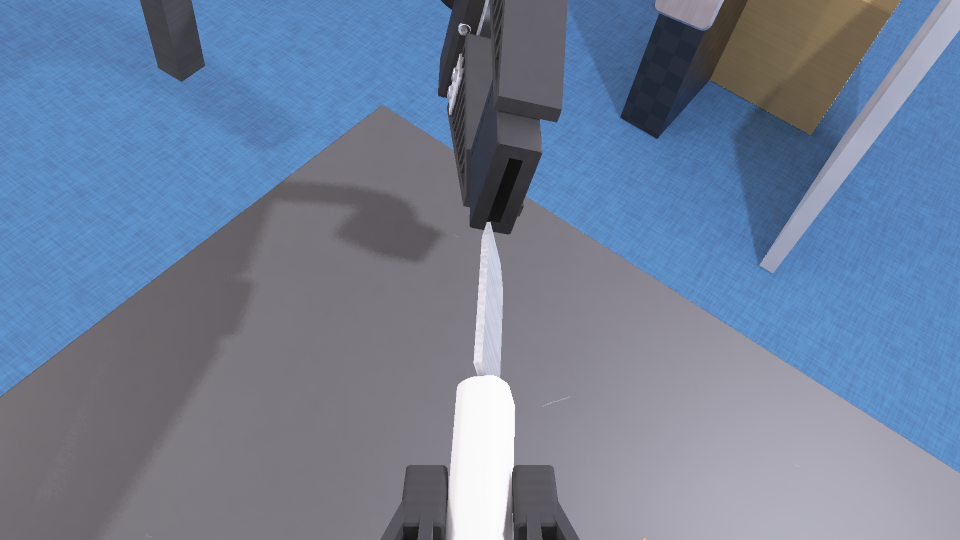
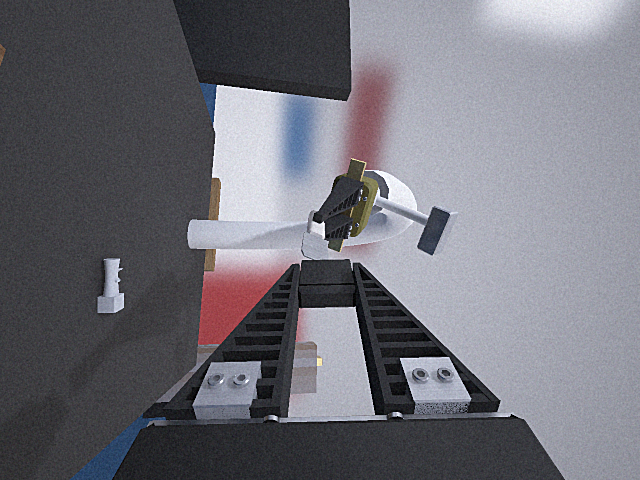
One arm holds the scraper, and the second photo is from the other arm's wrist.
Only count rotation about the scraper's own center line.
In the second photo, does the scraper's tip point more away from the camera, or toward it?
toward
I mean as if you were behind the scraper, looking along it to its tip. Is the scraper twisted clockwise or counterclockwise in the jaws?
counterclockwise
